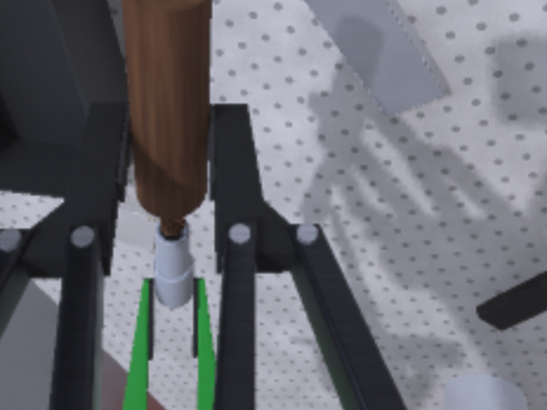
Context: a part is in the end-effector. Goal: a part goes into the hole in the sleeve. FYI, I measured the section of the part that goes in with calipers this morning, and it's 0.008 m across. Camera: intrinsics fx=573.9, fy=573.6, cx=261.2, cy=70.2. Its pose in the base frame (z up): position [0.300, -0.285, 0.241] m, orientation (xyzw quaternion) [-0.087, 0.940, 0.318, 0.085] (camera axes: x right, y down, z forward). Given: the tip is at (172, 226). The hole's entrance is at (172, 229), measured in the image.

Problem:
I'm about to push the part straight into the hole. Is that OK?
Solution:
Yes. It's lined up and straight, so slide it straight in.
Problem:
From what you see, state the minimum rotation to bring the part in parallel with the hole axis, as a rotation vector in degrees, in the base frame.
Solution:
[0, 0, 0]
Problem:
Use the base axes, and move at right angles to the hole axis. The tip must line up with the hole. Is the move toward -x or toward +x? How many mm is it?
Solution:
0.0 mm
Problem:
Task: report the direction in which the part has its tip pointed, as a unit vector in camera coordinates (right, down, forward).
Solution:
[-0.09, 0.72, 0.68]
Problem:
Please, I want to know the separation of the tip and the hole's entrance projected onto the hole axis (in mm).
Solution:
1.8
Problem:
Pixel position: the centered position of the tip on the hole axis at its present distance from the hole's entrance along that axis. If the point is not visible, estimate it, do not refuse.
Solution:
(172, 226)
